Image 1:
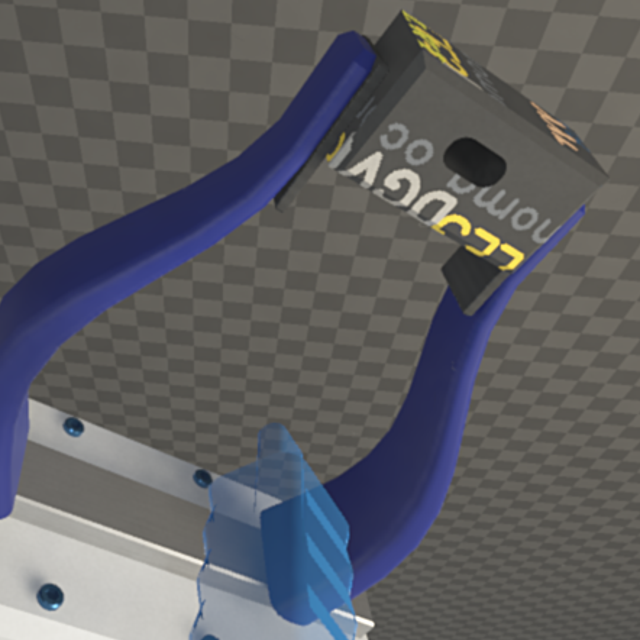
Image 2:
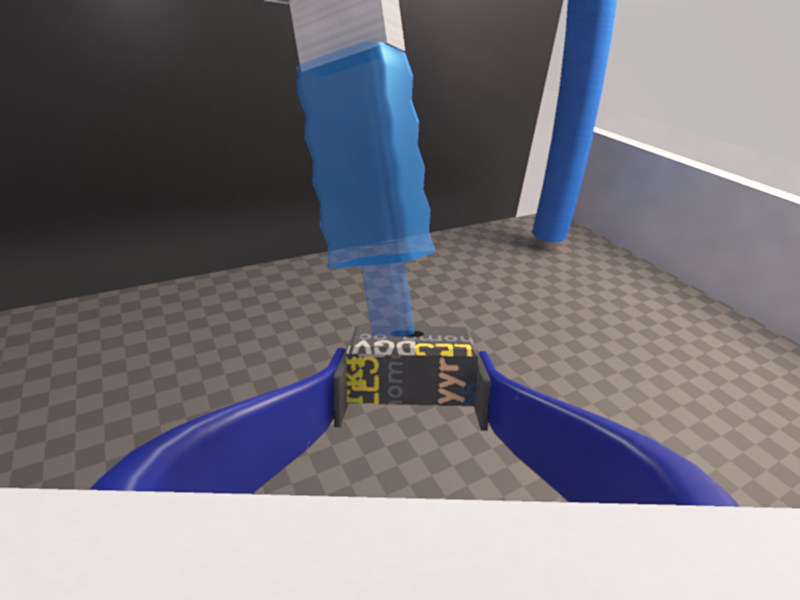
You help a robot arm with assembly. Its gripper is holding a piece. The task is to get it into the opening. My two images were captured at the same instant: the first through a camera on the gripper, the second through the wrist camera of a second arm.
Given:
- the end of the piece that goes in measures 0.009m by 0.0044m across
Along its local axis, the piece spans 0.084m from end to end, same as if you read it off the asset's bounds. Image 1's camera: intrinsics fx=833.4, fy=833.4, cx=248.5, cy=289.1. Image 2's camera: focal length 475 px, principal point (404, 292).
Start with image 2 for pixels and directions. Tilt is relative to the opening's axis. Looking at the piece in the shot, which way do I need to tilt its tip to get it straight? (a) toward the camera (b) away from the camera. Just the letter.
b

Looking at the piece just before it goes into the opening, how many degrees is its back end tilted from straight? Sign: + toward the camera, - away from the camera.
-5°

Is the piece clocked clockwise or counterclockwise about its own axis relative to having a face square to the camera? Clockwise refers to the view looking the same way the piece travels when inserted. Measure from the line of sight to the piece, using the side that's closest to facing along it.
clockwise

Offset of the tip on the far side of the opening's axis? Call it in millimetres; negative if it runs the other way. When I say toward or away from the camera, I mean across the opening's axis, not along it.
-47.7

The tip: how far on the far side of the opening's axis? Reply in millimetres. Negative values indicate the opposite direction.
-47.7

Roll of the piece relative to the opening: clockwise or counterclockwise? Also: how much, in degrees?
clockwise, 26°

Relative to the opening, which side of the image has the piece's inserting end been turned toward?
Right

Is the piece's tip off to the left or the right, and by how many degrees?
The right, 9°
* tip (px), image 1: (280, 444)
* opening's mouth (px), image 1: (475, 163)
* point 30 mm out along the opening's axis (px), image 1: (539, 288)
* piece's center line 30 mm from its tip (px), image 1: (277, 598)
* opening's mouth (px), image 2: (407, 333)
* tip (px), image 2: (393, 333)
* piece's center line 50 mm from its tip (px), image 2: (352, 66)
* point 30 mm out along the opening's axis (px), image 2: (409, 236)
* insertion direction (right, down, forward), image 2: [-0.02, 0.96, 0.27]
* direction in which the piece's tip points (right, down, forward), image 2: [0.14, 0.97, 0.18]
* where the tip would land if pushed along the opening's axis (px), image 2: (392, 415)
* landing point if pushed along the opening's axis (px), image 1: (274, 364)

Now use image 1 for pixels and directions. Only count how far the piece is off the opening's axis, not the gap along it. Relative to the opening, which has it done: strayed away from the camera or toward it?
away

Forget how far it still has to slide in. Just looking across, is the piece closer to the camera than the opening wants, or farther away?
farther away
